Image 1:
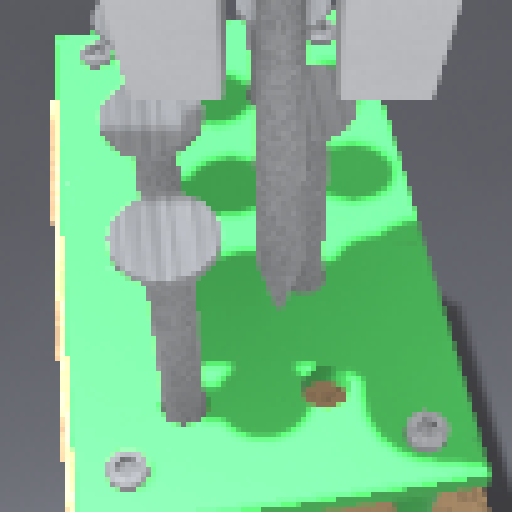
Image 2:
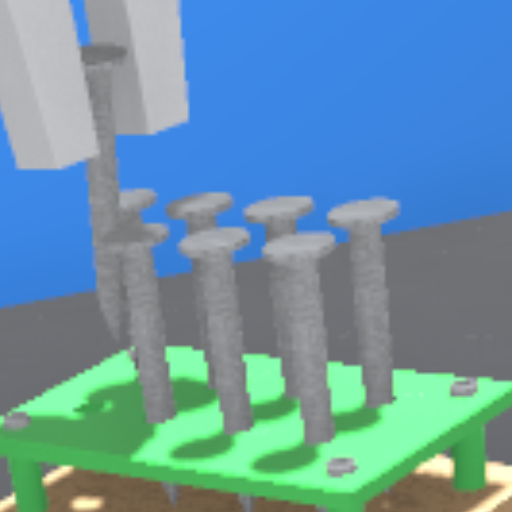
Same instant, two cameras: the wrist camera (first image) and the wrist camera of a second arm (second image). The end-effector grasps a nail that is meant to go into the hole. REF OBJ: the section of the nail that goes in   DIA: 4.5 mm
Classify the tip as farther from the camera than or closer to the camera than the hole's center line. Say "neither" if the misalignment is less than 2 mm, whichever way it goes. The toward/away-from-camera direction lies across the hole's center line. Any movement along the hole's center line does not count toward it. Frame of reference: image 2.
neither
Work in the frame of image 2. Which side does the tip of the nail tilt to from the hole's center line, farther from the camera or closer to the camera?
Farther
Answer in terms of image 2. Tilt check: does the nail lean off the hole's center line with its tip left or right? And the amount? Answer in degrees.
Left, 4°
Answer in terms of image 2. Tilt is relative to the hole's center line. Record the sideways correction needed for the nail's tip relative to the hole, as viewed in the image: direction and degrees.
Right, 4°
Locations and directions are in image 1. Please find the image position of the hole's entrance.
(326, 387)
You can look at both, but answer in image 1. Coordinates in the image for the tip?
(279, 307)
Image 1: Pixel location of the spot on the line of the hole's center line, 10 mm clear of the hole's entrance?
(329, 331)
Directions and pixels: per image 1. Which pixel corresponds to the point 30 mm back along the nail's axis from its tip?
(280, 55)
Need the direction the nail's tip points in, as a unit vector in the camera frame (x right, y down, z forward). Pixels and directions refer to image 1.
[0.00, 0.78, 0.63]
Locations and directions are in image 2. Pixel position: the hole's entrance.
(89, 407)
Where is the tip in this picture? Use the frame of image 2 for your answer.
(116, 339)
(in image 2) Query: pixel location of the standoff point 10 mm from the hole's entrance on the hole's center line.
(78, 344)
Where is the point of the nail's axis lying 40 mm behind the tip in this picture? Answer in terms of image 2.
(93, 63)
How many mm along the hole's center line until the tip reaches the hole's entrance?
10 mm
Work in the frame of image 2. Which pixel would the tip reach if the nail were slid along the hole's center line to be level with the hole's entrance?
(126, 400)
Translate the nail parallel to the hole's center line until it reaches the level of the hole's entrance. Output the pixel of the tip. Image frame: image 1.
(279, 361)
